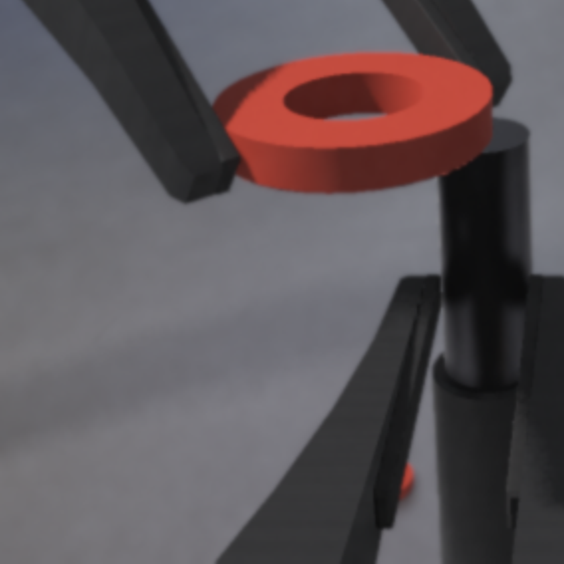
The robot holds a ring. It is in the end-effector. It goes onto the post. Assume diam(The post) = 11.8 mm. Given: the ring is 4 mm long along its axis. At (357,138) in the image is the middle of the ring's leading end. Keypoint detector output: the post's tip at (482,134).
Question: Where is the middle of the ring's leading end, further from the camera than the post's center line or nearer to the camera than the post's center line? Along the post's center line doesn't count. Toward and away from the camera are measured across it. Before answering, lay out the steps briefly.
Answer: Leading end at (357,138), post at (482,134)
Gap along the axis ≈ 15.2 mm
Pushed straight on, it lands at (367,288)
Its miss has a component of 143.8 px nearer to the camera
Scale that way ≈ 3.88 px/mm
Offset = 143.8 / 3.88 = 37.1 mm
Answer: nearer
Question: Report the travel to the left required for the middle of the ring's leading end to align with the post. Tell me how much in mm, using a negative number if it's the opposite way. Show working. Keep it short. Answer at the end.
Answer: Leading end at (357,138), post at (482,134)
Gap along the axis ≈ 15.2 mm
Pushed straight on, it lands at (367,288)
Its miss has a component of 120.0 px to the left
Scale that way ≈ 9.3 px/mm
Offset = 120.0 / 9.3 = 12.9 mm
Answer: -12.9
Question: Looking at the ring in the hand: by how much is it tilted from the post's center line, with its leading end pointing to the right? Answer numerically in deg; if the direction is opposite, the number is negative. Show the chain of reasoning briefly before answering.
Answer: Leading end at (357,138)
10 mm back along its center line: (350,32)
If it were straight, that would be at (350,32)
The difference has a component of 0.0 px to the right
At about 11.59 px/mm, that's 0.0 / 11.59 = 0.0 mm
Its rear end leans asin(0.0 / 10) = 0° that way
Answer: 0
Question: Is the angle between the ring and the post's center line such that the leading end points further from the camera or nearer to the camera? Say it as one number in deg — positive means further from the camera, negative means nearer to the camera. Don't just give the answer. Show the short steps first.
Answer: If it were straight, the ring would be seen about 68° from end-on
It's seen about 68° from end-on
Its rear end leans 68 - 68 = 0°
Answer: 0
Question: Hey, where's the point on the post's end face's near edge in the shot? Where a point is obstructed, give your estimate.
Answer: (485,152)
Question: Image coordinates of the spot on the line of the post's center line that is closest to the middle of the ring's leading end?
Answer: (478,16)
